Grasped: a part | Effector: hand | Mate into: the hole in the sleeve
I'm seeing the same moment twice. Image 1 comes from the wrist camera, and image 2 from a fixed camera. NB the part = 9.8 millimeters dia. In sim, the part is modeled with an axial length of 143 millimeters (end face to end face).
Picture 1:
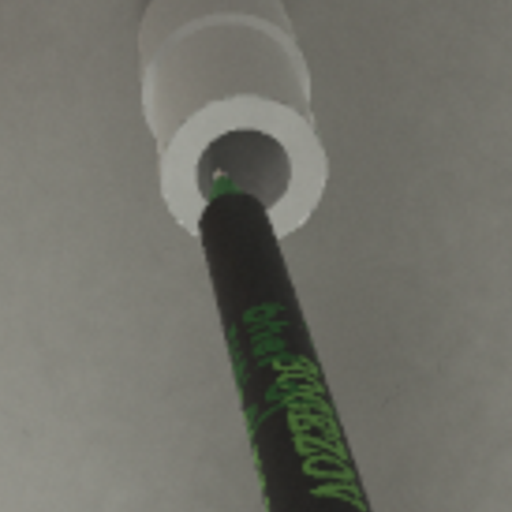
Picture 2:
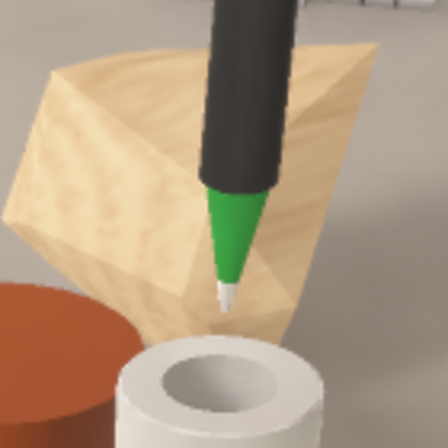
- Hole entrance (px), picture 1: [243, 173]
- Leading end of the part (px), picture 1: [218, 173]
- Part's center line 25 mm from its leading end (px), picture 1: [239, 243]
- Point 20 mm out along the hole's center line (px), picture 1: [255, 226]
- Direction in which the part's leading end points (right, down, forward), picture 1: [-0.01, -0.45, 0.89]
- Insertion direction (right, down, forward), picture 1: [0.03, -0.45, 0.89]
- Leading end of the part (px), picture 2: [225, 310]
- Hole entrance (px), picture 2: [220, 383]
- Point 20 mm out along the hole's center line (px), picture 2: [230, 239]
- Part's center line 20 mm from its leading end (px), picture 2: [239, 167]
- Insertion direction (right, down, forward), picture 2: [0.05, 0.81, 0.58]
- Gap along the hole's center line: 7 mm
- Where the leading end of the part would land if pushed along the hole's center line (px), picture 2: [221, 362]
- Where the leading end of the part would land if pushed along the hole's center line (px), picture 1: [215, 154]
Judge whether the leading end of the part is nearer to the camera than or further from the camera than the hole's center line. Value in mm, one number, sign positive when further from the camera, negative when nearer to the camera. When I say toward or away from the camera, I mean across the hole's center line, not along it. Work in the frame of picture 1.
-4
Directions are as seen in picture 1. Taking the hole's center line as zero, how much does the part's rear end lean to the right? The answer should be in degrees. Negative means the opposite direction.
+2
